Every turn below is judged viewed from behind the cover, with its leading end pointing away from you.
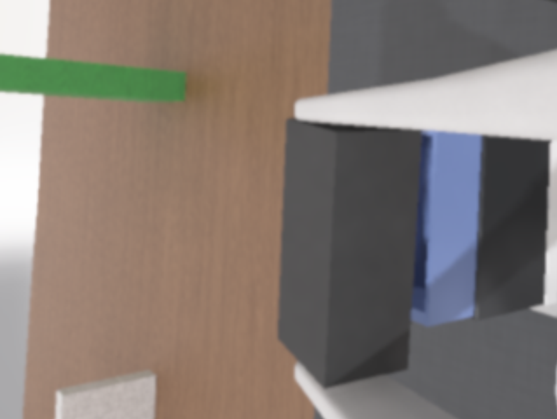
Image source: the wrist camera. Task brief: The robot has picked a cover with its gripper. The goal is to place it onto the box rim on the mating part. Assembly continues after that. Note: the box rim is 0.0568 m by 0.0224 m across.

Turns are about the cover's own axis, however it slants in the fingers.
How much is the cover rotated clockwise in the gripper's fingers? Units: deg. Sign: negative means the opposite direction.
5.3
